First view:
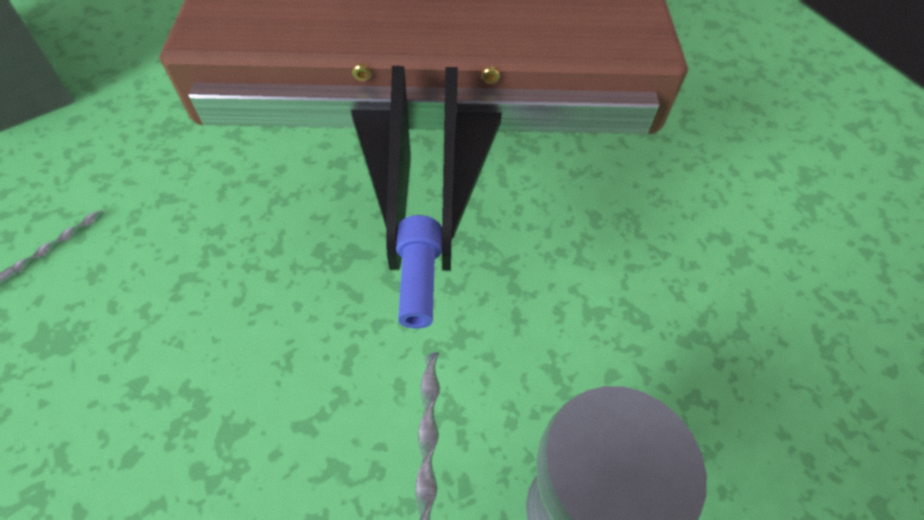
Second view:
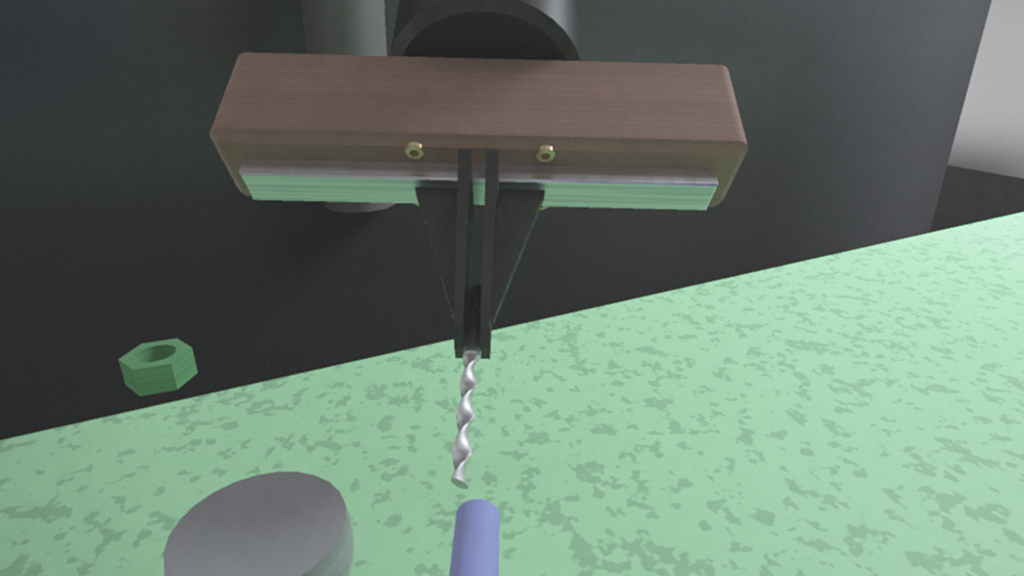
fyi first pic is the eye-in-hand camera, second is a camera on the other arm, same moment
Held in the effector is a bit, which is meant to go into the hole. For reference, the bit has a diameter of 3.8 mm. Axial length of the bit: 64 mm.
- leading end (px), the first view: (431, 356)
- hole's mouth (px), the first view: (415, 321)
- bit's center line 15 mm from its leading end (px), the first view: (428, 426)
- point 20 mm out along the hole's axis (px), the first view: (410, 417)
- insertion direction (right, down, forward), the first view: [0.00, -0.84, 0.54]
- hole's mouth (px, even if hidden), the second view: (477, 516)
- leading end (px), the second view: (459, 483)
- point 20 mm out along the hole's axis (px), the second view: (482, 444)
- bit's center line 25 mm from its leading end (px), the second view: (468, 388)
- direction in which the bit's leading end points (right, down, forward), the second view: [0.00, 0.52, -0.85]
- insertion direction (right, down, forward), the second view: [0.01, 0.35, -0.94]
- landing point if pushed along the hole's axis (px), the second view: (455, 514)
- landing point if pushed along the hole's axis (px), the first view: (432, 320)
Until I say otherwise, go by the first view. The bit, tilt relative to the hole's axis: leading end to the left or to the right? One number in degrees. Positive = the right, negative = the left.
0.7
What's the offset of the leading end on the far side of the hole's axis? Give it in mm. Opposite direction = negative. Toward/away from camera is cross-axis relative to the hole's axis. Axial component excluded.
0
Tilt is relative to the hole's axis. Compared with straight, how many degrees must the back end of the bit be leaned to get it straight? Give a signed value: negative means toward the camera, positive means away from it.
+10.9°
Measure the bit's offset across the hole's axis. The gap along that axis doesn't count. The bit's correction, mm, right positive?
-4 mm
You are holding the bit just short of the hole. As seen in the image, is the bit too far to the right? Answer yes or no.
Yes
